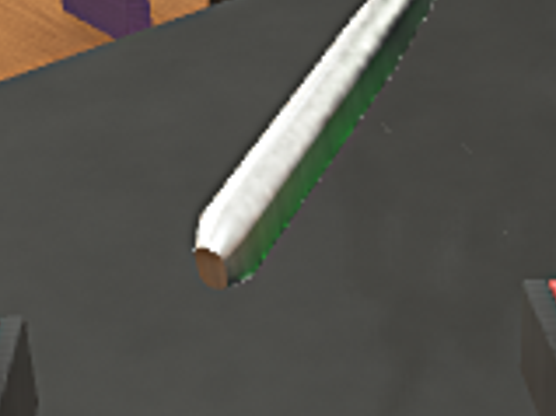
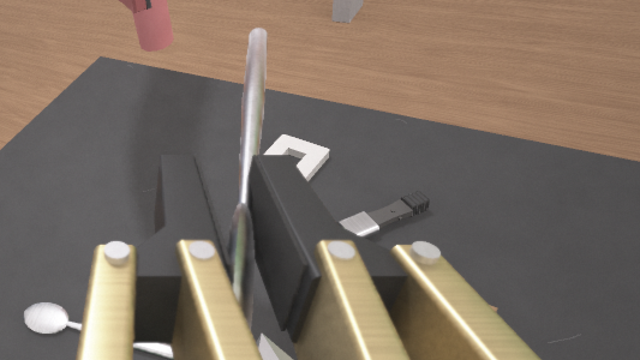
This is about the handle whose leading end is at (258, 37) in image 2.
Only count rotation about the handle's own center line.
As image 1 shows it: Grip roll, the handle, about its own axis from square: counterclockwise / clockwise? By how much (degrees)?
11.6° clockwise
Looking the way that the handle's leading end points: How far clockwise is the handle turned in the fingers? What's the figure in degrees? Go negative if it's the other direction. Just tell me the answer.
-11.6
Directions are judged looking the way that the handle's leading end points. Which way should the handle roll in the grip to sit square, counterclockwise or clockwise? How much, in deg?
11.6° clockwise
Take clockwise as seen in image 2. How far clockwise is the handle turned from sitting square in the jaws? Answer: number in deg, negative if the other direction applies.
-11.6
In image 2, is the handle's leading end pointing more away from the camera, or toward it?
Away
